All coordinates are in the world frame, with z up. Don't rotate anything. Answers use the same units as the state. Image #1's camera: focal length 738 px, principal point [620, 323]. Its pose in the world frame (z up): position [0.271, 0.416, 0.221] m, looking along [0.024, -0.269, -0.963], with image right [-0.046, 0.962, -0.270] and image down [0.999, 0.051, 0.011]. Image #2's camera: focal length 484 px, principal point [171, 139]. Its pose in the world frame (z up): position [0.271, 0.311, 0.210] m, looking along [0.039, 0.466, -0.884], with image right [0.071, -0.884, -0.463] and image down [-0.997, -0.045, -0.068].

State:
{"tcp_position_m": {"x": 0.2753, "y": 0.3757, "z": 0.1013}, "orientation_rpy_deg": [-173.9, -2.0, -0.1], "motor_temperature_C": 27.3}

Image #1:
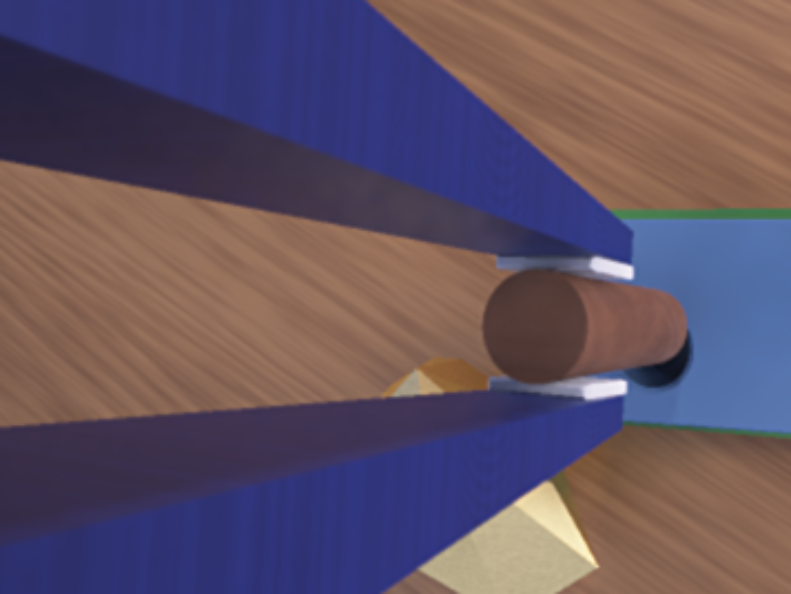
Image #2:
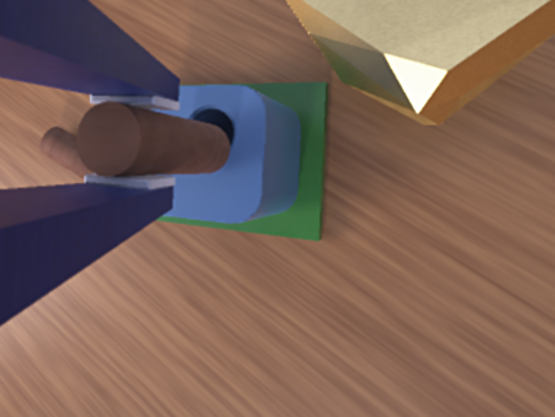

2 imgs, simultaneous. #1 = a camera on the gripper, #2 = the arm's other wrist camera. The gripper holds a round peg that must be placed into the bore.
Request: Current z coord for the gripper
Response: 0.1013
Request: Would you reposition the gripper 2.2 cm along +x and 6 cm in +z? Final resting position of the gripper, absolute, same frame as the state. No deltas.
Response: {"x": 0.2973, "y": 0.3757, "z": 0.1613}
